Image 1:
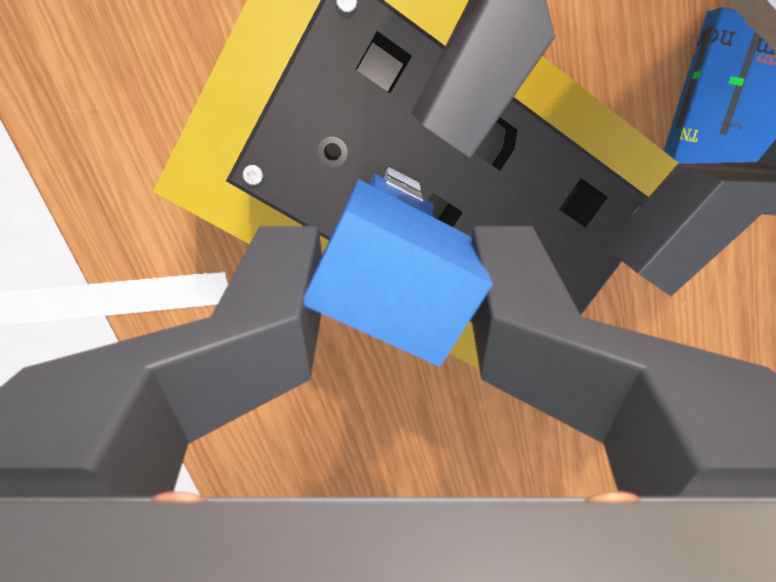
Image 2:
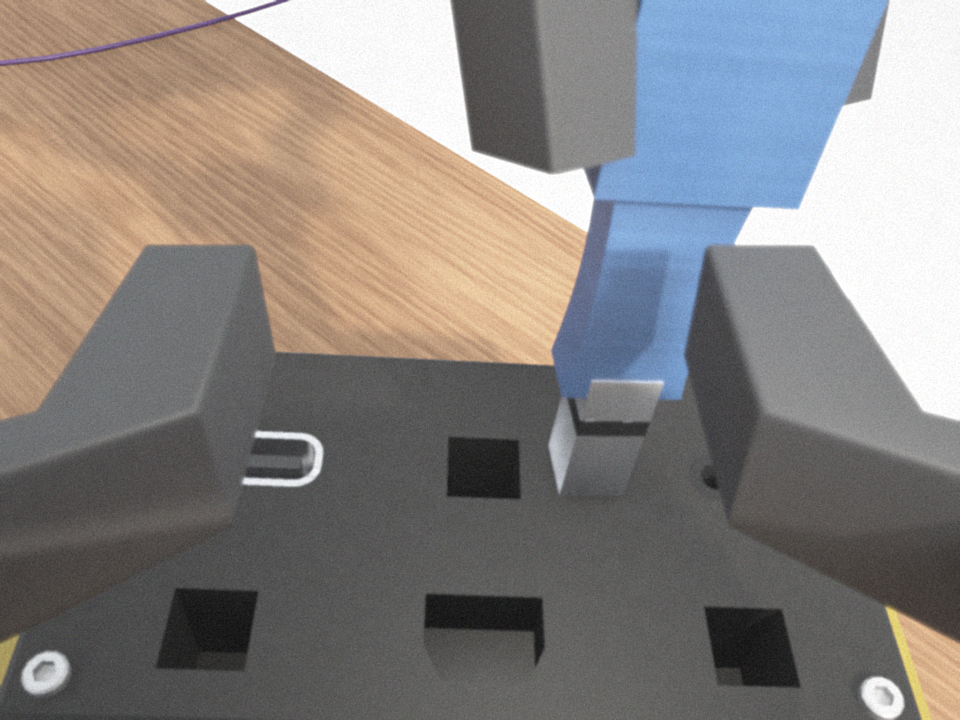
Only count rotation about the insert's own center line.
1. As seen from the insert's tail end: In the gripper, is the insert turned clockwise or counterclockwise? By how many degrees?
Clockwise, 27 degrees

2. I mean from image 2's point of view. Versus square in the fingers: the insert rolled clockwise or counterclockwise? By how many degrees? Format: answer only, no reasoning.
Clockwise, 27 degrees
